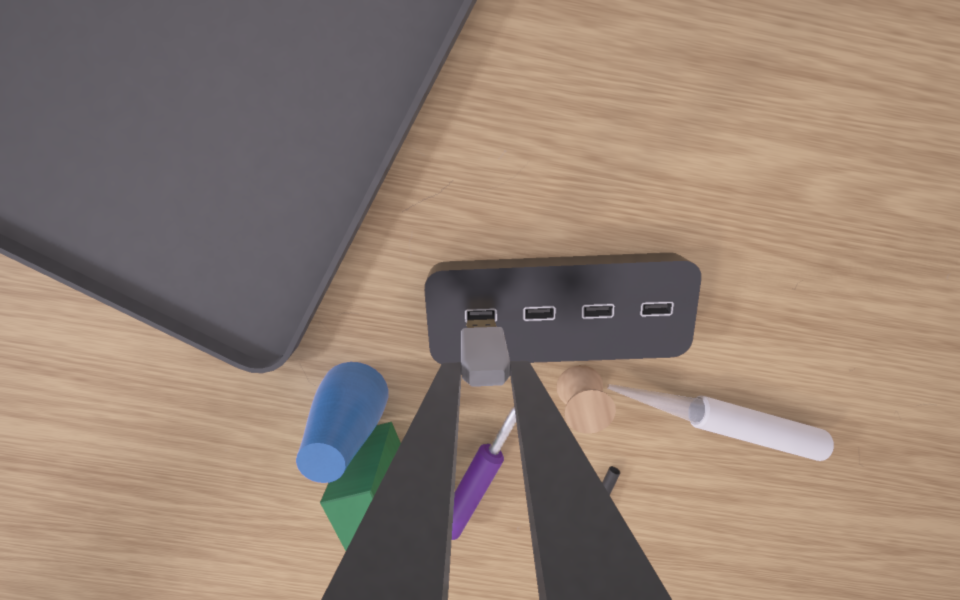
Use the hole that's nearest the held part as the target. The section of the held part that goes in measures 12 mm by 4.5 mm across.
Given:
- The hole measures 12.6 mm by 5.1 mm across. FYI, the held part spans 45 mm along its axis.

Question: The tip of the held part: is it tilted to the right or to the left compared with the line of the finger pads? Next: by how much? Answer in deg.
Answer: 2° left
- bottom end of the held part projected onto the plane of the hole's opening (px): x=480, y=318
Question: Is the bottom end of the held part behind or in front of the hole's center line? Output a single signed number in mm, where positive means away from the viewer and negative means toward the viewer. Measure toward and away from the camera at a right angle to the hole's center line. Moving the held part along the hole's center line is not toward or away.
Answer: +1
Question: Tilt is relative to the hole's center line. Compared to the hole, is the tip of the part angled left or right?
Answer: Left.
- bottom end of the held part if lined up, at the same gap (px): x=481, y=322
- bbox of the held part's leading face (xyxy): [466, 319, 495, 330]
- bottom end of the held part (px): x=480, y=324
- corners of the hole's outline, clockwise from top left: x=466, y=310, x=495, y=309, x=495, y=320, x=466, y=321
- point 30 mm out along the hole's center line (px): x=481, y=345
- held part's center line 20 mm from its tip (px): x=483, y=345
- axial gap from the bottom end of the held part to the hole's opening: 7 mm
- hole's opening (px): x=480, y=315
